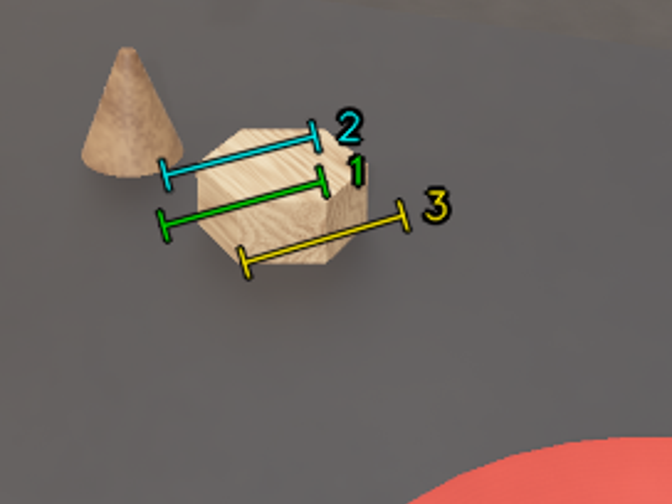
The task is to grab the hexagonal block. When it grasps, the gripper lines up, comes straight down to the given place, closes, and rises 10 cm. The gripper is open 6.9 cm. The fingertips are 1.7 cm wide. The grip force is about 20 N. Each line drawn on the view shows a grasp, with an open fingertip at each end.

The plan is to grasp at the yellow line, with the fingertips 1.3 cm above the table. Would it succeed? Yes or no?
No
